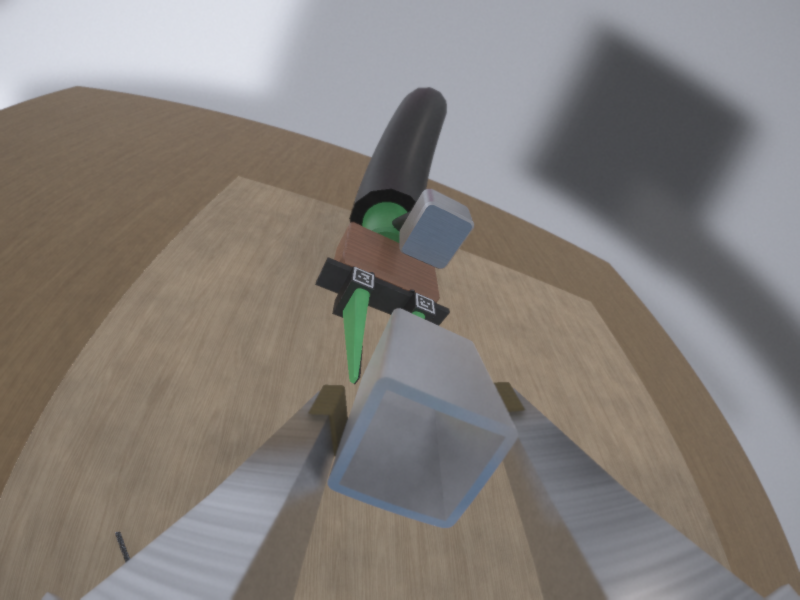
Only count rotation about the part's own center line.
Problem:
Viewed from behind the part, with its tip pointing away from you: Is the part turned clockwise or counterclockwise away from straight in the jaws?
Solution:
Clockwise
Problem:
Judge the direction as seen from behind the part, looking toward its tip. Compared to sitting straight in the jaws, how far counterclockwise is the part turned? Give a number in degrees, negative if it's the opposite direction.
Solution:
-26
